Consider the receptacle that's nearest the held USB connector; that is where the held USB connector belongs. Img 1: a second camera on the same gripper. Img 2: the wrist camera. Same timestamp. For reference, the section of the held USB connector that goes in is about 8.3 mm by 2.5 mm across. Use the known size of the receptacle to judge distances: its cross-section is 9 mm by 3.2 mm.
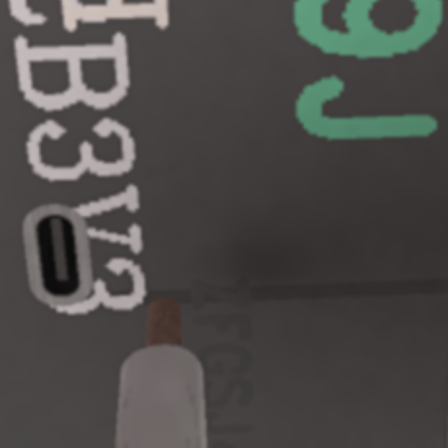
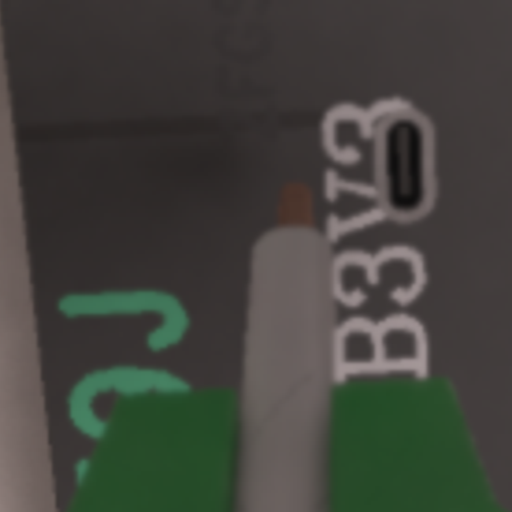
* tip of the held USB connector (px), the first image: [166, 339]
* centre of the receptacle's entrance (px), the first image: [58, 256]
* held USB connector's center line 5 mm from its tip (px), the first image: [164, 385]
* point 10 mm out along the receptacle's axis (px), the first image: [45, 347]
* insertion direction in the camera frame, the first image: [-0.04, -0.46, 0.89]
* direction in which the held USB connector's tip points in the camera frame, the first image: [-0.04, -0.37, 0.93]
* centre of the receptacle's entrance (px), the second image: [404, 165]
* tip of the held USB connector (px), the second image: [297, 223]
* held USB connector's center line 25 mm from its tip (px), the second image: [288, 484]
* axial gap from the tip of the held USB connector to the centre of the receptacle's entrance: 9.0 mm
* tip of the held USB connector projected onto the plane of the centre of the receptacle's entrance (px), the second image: [299, 163]
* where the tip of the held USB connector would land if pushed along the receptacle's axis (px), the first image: [169, 258]
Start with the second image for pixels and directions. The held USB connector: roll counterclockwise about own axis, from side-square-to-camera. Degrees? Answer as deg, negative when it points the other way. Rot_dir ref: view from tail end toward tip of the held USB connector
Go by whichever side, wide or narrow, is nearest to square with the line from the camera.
4
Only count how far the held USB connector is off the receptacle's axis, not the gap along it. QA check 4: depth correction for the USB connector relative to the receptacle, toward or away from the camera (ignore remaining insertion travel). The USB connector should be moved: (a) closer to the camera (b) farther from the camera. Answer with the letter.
b
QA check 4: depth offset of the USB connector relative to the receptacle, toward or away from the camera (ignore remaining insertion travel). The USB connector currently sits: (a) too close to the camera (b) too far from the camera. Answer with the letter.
a
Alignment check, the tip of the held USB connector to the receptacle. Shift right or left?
right
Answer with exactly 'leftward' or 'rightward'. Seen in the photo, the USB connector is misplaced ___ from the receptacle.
leftward
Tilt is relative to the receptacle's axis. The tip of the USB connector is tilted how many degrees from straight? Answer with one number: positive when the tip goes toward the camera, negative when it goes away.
+6°
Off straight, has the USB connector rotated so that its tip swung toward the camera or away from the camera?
Toward the camera
